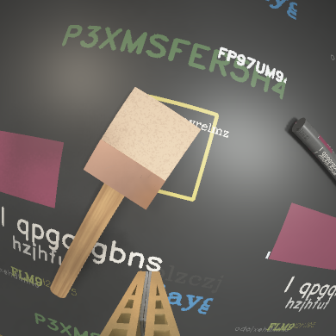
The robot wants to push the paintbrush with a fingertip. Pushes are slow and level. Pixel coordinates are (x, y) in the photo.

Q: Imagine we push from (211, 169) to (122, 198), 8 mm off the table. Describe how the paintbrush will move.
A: It slides along with almost no turn.
